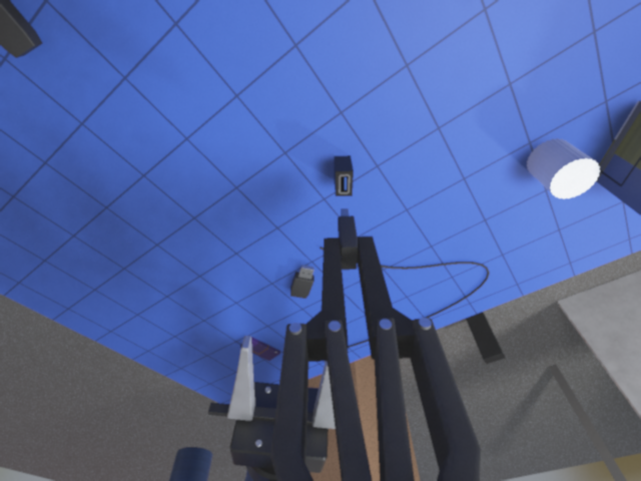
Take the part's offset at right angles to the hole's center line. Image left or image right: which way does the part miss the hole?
Image left
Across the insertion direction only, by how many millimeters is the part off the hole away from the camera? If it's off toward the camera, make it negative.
+1.7 mm
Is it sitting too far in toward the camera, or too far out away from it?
Too far out away from it
